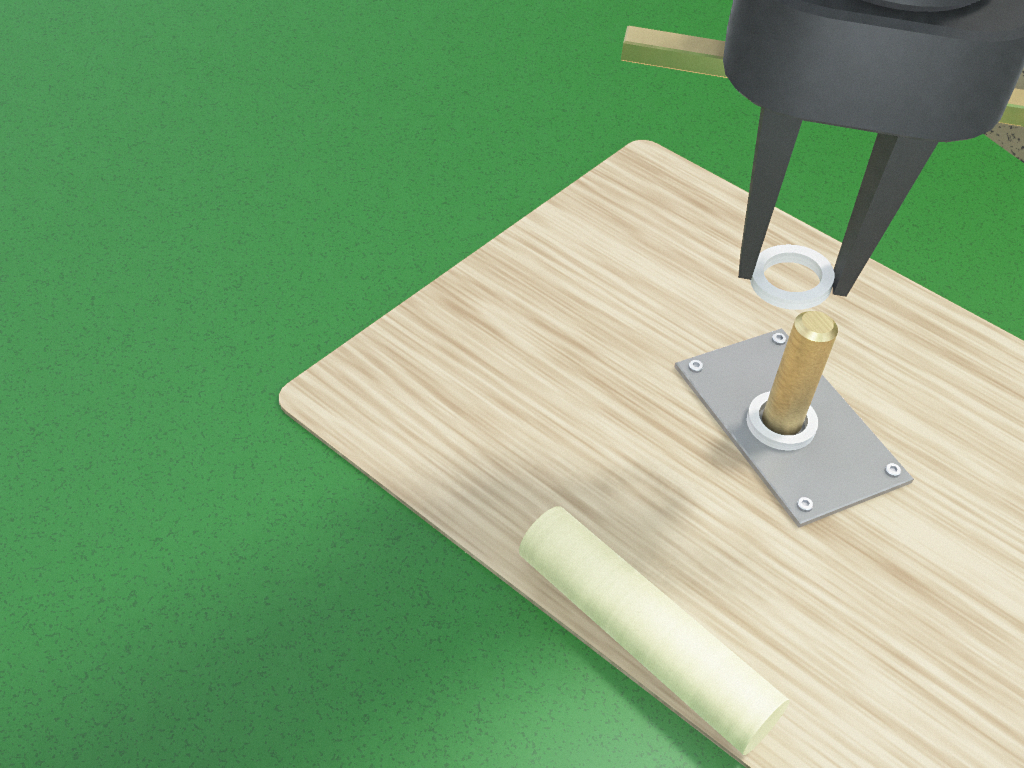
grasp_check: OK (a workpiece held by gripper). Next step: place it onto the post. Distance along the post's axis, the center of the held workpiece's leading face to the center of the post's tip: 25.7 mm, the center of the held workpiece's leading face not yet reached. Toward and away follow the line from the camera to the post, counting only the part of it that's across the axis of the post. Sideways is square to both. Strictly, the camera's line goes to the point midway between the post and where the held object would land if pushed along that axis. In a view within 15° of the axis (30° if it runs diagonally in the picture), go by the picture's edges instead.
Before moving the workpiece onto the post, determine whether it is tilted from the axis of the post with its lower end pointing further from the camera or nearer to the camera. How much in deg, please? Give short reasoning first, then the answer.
If it were straight, the workpiece would be seen about 50° from end-on
It's seen about 47° from end-on
Its rear end leans 50 - 47 = 3° nearer to the camera, so its lower end points further from the camera
Answer: Further, 3°

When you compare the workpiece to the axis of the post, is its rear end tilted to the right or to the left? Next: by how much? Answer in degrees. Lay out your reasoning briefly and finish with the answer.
Lower end at (790, 281)
10 mm back along its center line: (795, 257)
If it were straight, that would be at (798, 257)
The difference has a component of 3.1 px to the left
At about 3.38 px/mm, that's 3.1 / 3.38 = 0.9 mm
Its rear end leans asin(0.9 / 10) = 5° that way, so its lower end points to the right
Answer: Left, 5°

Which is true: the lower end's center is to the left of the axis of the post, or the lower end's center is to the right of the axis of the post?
Left

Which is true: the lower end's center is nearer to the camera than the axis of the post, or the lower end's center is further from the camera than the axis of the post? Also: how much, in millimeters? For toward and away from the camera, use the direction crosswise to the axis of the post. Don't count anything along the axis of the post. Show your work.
Lower end at (790, 281), post at (817, 322)
Gap along the axis ≈ 25.7 mm
Pushed straight on, it lands at (771, 340)
Its miss has a component of 31.8 px nearer to the camera
Scale that way ≈ 2.06 px/mm
Offset = 31.8 / 2.06 = 15.4 mm
Answer: Nearer, 15.4 mm
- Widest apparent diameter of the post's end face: 32 px
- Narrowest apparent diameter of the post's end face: 21 px
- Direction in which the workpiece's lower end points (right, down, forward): [0.04, 0.66, 0.75]
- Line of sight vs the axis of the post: 49°
